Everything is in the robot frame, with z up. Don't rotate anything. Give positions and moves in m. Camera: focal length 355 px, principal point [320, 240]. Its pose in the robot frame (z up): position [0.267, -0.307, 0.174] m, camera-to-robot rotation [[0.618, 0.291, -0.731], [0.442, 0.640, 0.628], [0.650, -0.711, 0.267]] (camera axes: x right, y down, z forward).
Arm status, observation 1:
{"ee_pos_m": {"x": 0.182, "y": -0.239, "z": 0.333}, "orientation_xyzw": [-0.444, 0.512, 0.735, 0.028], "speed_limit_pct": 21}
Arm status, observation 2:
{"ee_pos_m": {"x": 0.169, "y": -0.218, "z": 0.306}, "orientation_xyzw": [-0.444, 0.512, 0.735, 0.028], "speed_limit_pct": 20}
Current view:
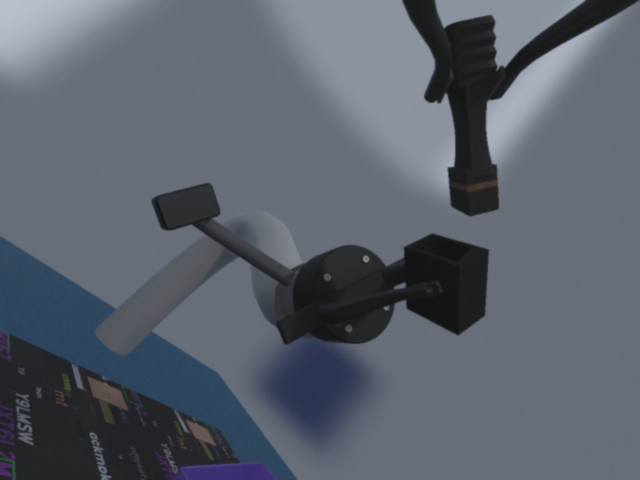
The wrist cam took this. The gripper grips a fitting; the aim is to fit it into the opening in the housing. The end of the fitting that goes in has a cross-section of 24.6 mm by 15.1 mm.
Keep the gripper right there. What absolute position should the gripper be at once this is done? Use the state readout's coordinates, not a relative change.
{"x": 0.169, "y": -0.218, "z": 0.306}
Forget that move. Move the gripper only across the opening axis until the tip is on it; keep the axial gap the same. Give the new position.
{"x": 0.168, "y": -0.229, "z": 0.285}
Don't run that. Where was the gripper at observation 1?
{"x": 0.182, "y": -0.239, "z": 0.333}
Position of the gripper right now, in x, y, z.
{"x": 0.169, "y": -0.218, "z": 0.306}
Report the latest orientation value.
[-0.444, 0.512, 0.735, 0.028]
